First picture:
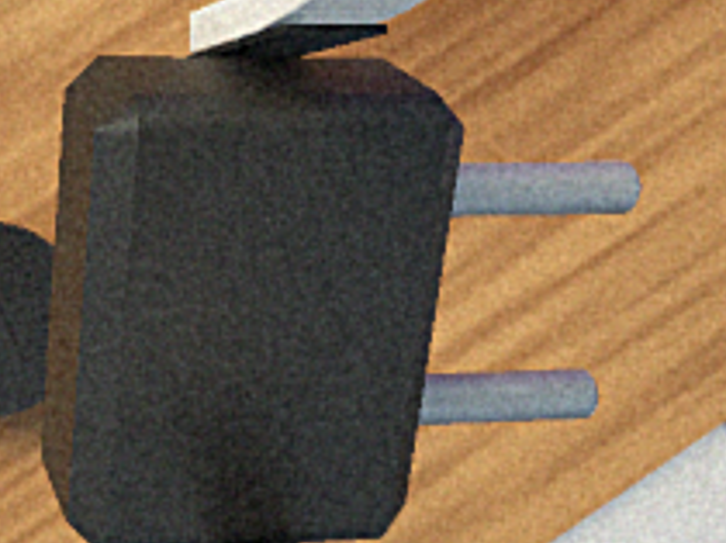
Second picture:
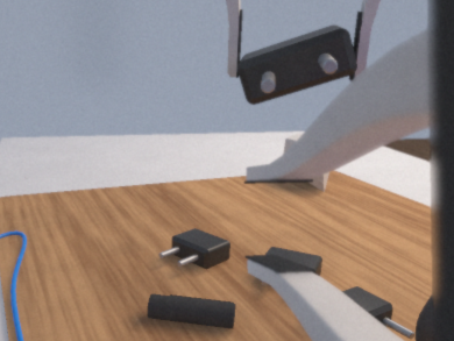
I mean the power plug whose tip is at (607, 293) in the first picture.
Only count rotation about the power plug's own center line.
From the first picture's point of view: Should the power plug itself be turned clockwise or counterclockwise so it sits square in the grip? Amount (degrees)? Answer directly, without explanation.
counterclockwise, 20 degrees
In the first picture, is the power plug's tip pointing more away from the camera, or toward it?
away
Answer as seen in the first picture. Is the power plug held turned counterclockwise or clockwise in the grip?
clockwise
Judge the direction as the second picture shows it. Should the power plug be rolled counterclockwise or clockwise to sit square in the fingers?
clockwise
